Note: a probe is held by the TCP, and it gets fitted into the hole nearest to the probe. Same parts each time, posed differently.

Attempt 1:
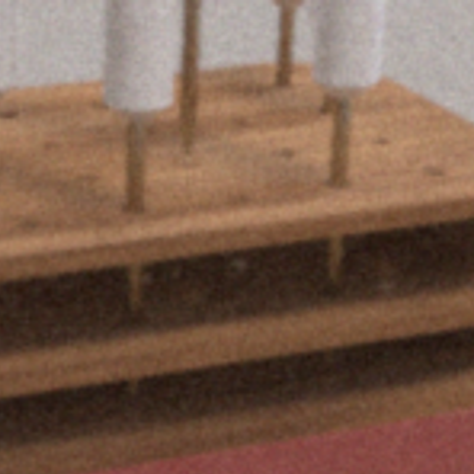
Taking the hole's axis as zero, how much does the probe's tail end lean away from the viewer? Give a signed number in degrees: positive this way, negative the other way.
0
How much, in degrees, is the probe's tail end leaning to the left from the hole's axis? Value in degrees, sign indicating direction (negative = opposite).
0
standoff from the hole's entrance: 1 mm

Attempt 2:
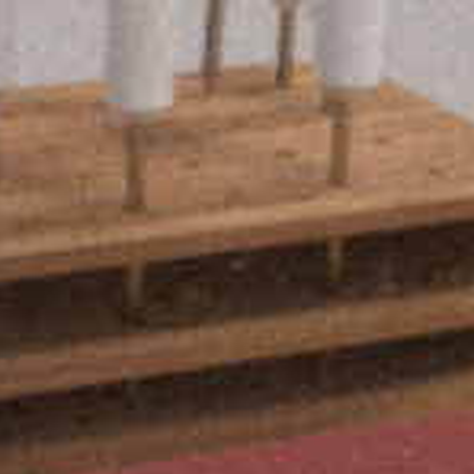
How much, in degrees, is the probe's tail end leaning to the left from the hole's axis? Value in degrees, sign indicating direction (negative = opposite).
-3
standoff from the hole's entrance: 9 mm

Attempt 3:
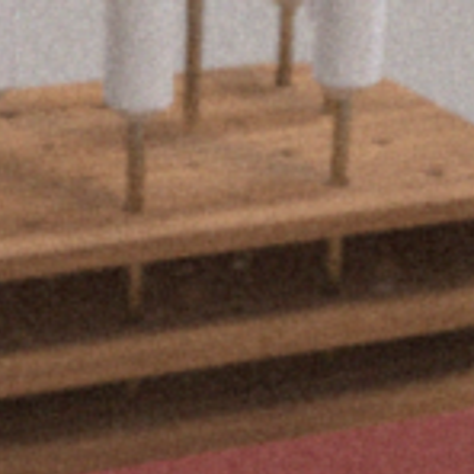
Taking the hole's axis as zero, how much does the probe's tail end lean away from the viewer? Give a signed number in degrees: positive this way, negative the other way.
0
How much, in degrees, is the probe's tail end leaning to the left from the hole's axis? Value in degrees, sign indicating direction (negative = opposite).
0
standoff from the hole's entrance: 4 mm
